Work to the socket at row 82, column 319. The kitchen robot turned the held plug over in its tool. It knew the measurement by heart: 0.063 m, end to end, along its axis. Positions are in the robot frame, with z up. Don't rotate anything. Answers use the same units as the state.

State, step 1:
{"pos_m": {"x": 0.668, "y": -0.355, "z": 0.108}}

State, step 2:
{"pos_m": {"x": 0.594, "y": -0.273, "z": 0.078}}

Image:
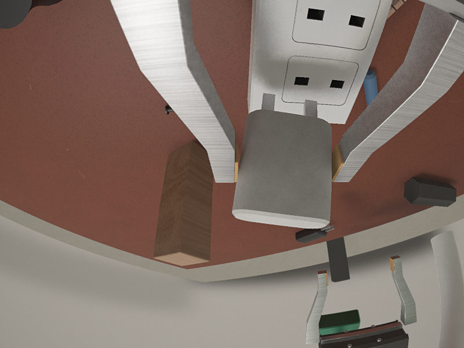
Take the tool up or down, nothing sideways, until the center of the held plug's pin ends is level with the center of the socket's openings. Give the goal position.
{"x": 0.594, "y": -0.273, "z": 0.062}
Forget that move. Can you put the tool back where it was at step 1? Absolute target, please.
{"x": 0.668, "y": -0.355, "z": 0.108}
